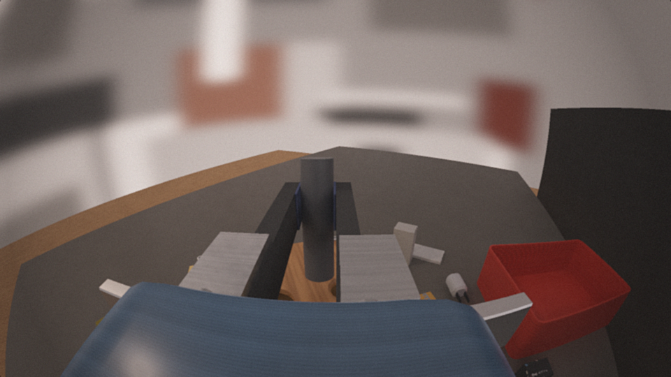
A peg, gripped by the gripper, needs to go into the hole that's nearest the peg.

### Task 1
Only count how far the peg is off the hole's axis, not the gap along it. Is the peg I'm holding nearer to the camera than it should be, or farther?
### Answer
It's nearer than it should be.
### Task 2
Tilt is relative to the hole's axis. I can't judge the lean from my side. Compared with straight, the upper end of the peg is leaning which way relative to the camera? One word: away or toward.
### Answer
away
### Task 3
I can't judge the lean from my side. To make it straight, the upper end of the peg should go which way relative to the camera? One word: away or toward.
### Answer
toward
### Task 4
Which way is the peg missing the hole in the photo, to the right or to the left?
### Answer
It's missing it to the left.
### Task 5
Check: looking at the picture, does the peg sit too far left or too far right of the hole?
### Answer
Too far left
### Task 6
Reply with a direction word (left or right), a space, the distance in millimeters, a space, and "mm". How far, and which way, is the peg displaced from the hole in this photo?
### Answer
left 17.3 mm
